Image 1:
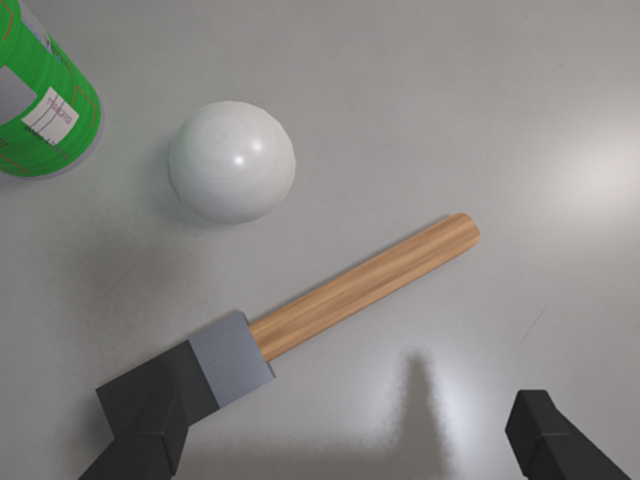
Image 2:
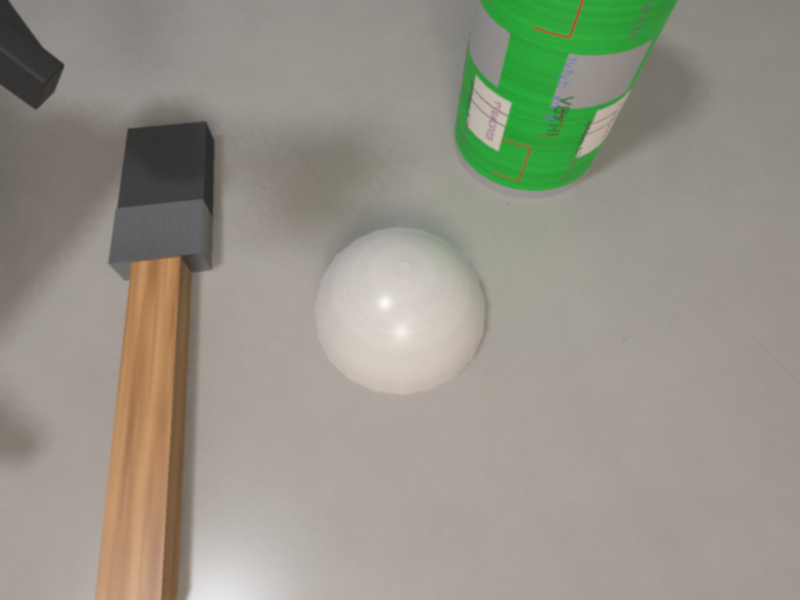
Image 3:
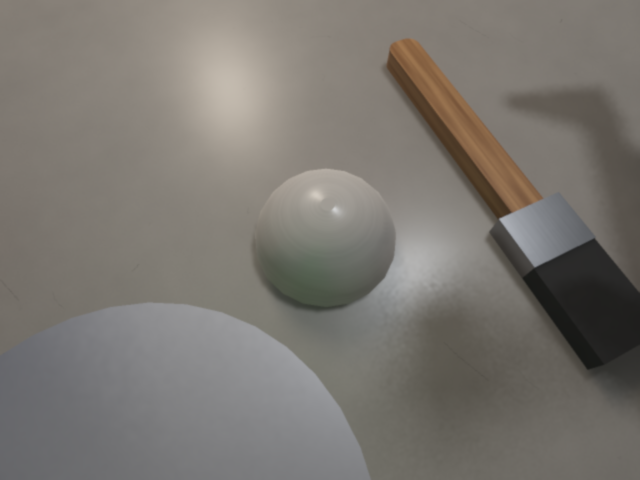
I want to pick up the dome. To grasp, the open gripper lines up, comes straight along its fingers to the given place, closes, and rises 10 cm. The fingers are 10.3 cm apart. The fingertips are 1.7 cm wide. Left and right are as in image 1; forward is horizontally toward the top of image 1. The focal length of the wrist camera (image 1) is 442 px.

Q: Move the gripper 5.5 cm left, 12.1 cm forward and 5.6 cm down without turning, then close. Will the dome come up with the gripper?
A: Yes.

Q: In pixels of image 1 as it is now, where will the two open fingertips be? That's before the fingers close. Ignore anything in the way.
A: (125, 143) and (328, 144)

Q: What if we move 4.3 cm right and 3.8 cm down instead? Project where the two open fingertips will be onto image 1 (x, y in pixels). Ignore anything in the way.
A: (320, 398) and (577, 399)
